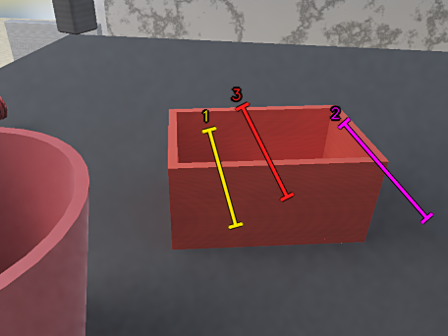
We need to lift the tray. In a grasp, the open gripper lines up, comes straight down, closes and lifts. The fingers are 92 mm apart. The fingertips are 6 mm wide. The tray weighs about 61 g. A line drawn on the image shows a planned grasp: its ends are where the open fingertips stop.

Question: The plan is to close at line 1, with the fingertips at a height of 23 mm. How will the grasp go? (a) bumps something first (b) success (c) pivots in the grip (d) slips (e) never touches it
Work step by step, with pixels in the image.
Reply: Open fingertips: (209, 130) and (235, 225)
Way in: clear.
The fingers overlap it by 23 mm from their tips.
Width at the pads: 62 mm
Once gripped, the pads press on it head-on.
Weight: about 61 g
Center of mass: (260, 178), 21 mm horizontally from the middle of where it's gripped
The pads can hold that.
Answer: b
